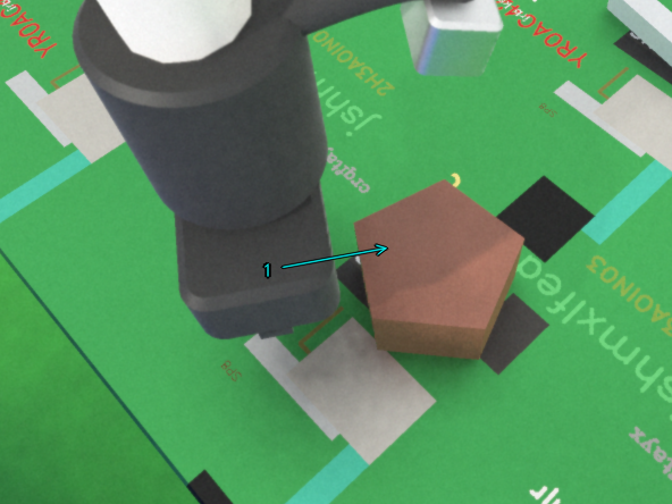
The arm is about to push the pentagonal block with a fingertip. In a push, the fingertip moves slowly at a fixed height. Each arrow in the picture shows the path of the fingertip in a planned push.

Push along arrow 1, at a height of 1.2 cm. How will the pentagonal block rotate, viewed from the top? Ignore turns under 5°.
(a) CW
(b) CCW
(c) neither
a
